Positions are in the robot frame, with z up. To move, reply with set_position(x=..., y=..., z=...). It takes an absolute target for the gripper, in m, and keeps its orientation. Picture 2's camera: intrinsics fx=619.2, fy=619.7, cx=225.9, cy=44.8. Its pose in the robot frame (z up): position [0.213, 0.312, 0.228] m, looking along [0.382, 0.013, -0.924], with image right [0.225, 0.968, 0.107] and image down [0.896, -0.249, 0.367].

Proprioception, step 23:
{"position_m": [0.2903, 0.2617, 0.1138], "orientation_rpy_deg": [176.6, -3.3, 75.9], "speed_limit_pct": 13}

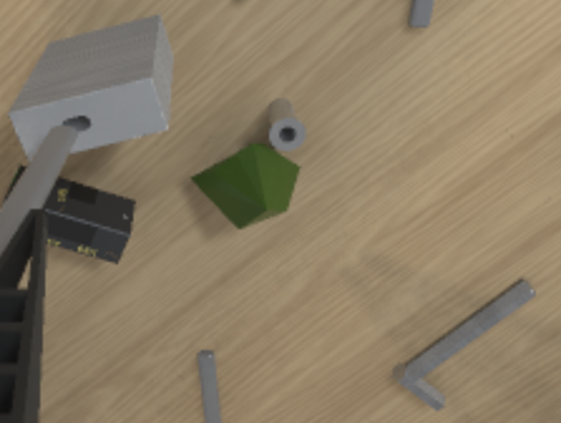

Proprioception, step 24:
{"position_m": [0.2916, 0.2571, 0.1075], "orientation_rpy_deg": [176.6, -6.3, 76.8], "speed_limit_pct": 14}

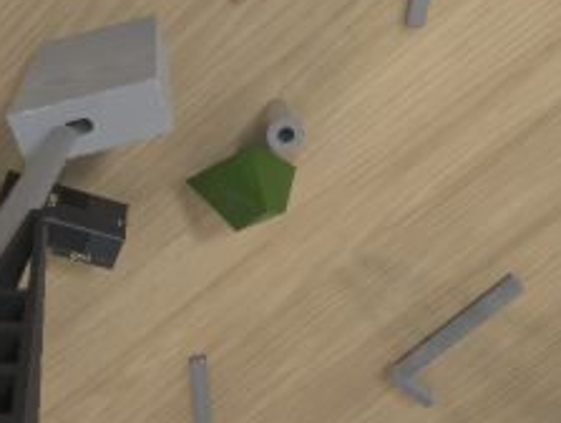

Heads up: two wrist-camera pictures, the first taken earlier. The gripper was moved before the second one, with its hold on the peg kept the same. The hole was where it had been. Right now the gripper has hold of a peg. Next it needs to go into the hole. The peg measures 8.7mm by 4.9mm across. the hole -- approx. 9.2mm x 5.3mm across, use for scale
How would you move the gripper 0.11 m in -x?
set_position(x=0.1816, y=0.2571, z=0.1075)
